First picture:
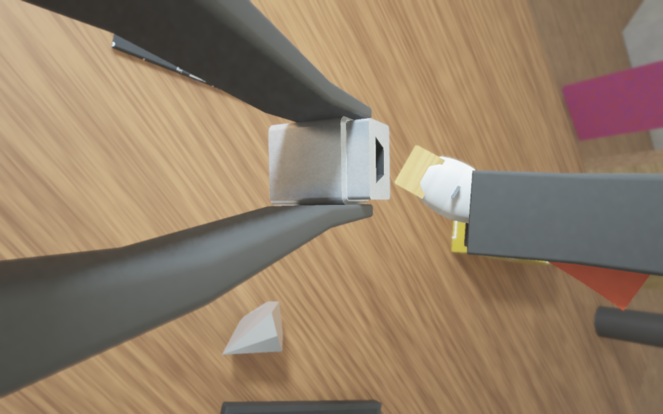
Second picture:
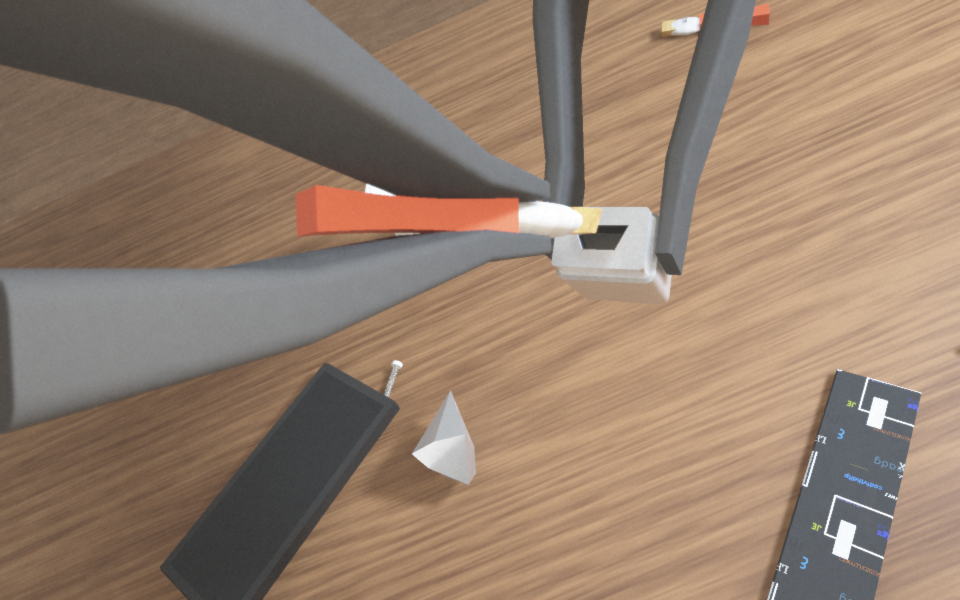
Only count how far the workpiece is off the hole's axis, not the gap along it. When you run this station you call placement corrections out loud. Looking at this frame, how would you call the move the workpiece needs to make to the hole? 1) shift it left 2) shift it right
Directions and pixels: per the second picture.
2
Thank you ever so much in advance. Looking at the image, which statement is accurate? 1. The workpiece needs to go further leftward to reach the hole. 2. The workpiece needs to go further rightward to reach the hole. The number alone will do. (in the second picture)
2
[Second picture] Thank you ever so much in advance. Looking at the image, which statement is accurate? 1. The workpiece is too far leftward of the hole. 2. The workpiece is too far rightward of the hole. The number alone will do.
1
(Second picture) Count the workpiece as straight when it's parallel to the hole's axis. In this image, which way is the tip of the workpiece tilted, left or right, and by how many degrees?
Right, 33 degrees
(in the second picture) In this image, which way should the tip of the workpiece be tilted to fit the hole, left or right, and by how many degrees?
Left, 33 degrees
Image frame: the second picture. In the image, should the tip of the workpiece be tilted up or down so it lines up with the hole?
down
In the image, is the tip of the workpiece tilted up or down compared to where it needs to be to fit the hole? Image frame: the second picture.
up
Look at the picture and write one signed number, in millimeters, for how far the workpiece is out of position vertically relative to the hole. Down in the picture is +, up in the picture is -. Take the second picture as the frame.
-1 mm
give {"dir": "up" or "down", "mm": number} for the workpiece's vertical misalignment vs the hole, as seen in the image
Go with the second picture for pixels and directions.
{"dir": "up", "mm": 1}
